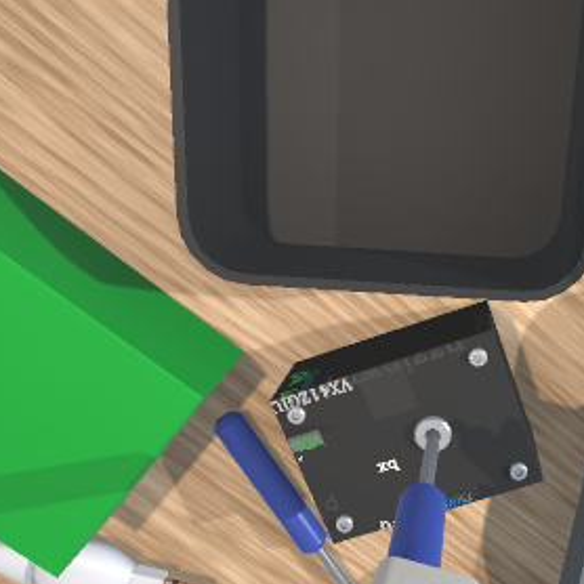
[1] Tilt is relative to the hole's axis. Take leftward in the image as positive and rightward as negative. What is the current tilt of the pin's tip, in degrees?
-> -2°
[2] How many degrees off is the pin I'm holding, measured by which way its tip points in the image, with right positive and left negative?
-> 2°
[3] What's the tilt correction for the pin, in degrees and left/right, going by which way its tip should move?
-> 2° left
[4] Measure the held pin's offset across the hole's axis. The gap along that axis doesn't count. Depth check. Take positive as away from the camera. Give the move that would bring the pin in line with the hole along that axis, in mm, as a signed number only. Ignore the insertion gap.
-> +7
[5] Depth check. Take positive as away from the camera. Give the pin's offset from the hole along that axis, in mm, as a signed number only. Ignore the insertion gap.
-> -7
